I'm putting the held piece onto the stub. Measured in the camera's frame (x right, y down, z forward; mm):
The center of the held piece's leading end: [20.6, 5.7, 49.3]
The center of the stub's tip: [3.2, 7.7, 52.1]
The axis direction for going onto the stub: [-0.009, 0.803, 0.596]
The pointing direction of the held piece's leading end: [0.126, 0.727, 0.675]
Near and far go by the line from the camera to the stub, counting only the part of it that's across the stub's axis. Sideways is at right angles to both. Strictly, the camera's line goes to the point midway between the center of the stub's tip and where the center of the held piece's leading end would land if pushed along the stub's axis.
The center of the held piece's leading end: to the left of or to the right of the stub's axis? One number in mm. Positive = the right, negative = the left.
17
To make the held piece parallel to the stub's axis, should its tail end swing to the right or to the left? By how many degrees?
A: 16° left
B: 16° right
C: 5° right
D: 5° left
C
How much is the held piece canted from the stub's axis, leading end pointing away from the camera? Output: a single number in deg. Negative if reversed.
8
